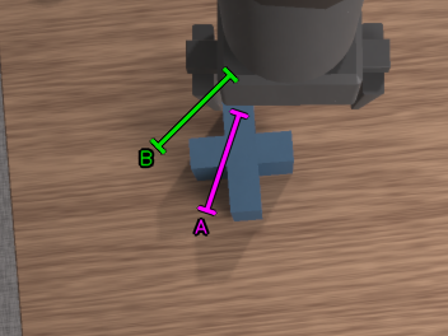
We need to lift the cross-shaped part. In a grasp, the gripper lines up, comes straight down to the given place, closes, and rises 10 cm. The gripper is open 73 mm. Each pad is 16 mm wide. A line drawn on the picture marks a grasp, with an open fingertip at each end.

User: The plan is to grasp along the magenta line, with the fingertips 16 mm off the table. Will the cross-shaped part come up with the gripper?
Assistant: No
